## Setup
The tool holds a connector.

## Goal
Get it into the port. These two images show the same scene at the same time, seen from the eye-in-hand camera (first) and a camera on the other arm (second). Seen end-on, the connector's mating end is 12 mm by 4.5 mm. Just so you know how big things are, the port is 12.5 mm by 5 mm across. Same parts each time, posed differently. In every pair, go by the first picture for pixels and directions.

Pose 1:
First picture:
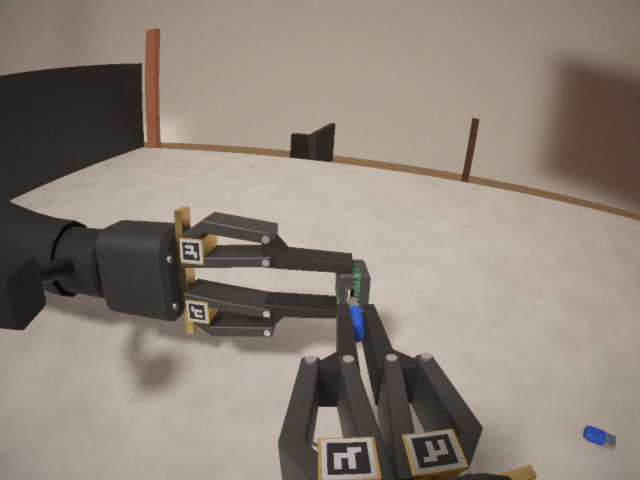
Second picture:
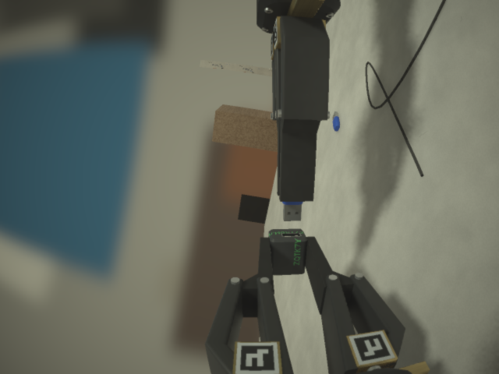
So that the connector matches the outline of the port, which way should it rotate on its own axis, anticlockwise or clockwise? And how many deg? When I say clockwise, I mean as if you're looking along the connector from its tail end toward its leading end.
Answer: 0°
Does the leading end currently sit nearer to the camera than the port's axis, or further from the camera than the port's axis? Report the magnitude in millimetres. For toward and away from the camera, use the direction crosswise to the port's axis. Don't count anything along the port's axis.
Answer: 0 mm

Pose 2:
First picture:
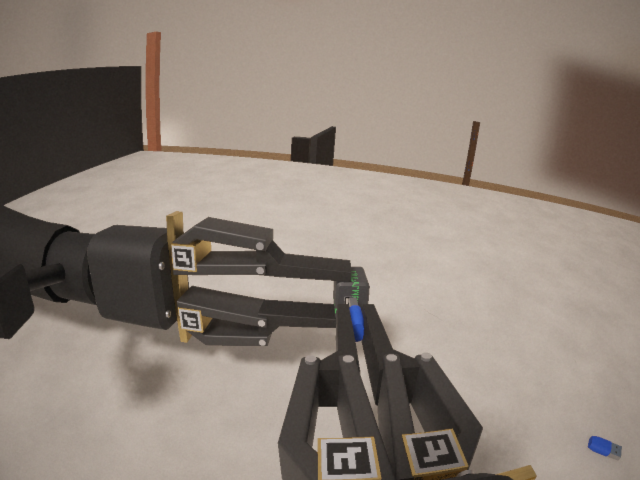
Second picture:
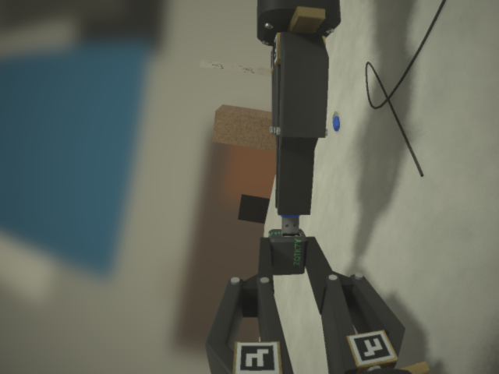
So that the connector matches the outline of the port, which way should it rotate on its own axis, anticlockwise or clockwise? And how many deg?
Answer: 0°
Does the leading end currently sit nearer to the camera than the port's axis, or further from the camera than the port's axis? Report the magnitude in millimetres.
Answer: 0 mm

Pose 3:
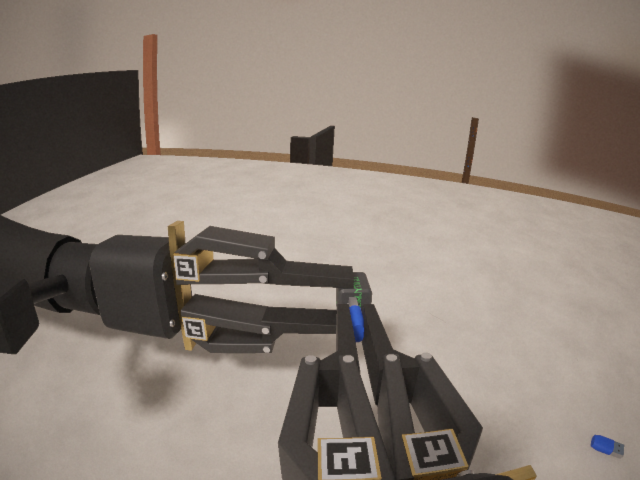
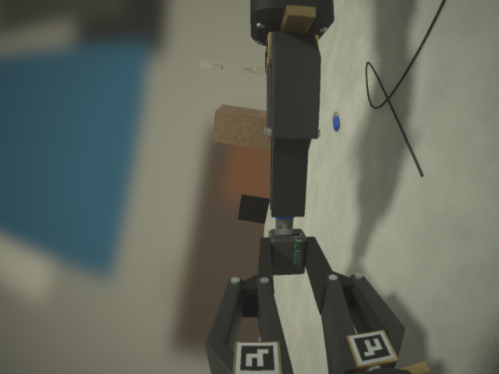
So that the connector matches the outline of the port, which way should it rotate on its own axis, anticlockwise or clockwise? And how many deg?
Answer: anticlockwise, 1°
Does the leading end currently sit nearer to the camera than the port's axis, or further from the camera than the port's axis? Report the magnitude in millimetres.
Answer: nearer, 5 mm

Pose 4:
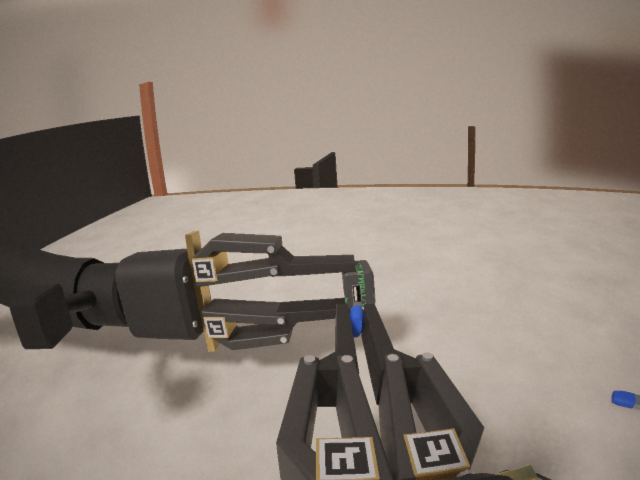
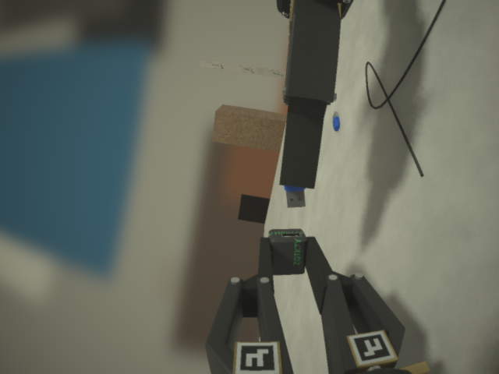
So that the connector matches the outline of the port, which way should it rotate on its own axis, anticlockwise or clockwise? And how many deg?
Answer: anticlockwise, 13°
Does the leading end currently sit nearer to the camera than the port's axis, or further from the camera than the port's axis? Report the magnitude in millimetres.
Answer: further, 2 mm

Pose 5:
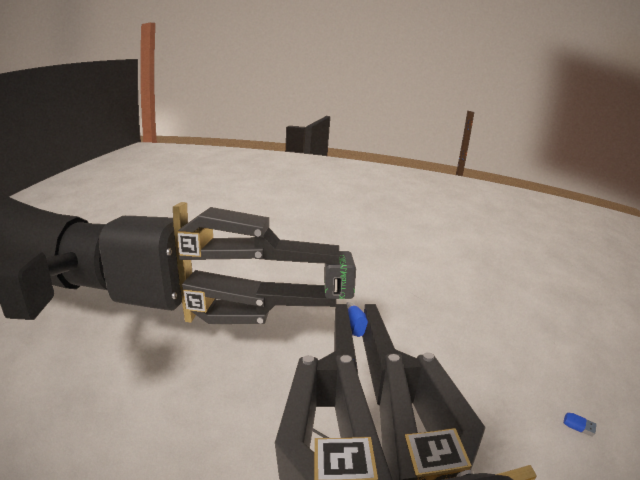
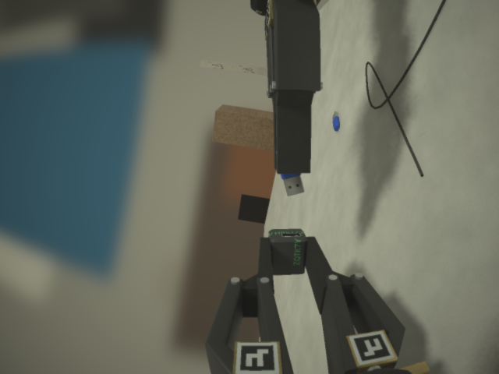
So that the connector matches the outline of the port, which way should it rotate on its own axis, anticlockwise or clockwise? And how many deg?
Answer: anticlockwise, 16°
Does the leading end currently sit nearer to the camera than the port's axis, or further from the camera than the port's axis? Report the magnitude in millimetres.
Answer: further, 4 mm

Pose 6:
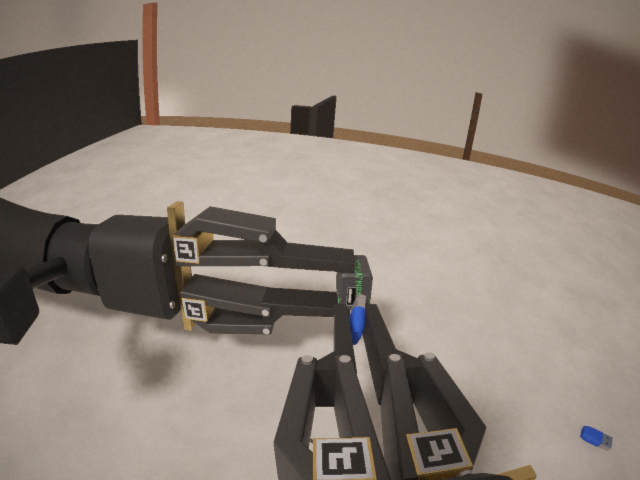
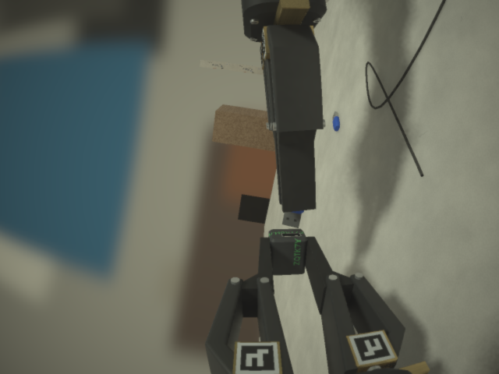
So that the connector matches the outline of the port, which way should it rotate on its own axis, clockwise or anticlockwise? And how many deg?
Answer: anticlockwise, 18°
